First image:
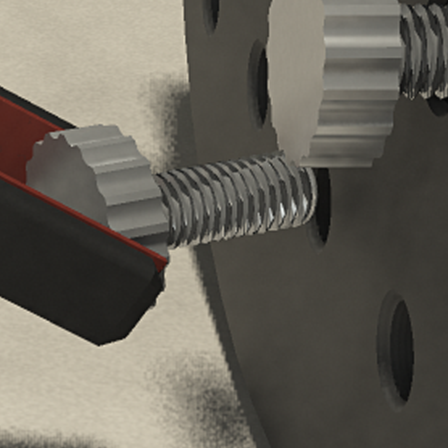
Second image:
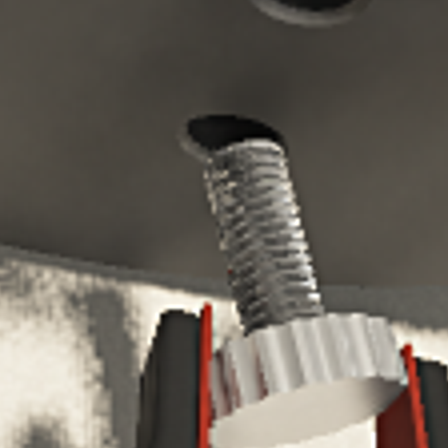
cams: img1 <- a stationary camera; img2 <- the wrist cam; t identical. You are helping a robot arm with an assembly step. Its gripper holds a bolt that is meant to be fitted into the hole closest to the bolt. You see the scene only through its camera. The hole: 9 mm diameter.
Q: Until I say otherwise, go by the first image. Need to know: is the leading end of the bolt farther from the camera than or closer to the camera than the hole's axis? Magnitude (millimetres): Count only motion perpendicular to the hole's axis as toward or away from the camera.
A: Closer, 2 mm
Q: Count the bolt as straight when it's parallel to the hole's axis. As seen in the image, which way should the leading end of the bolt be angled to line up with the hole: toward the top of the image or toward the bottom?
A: bottom
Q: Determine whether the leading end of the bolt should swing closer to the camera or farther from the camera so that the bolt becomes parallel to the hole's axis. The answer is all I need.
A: Closer
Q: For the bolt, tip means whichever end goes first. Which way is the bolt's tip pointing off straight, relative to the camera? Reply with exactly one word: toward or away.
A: away
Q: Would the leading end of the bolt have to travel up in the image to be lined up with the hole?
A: No
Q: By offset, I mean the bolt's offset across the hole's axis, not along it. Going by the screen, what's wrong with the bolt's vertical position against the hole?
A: It's high
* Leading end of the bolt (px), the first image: (296, 186)
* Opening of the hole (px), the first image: (316, 200)
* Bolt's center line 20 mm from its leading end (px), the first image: (120, 219)
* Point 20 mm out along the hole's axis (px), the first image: (119, 200)
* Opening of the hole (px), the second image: (232, 142)
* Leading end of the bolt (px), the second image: (242, 157)
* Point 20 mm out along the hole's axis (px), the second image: (203, 331)
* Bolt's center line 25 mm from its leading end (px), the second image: (303, 405)
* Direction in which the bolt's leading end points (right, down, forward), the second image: [-0.24, -0.85, 0.46]
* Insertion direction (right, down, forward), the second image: [0.10, -0.82, 0.56]
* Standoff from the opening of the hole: 2 mm
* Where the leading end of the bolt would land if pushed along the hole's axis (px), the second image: (245, 135)
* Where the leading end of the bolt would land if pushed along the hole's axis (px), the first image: (321, 186)
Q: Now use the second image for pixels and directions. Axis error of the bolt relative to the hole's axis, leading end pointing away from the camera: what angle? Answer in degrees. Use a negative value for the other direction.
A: -3
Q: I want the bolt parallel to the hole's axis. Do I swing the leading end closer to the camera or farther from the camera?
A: Farther
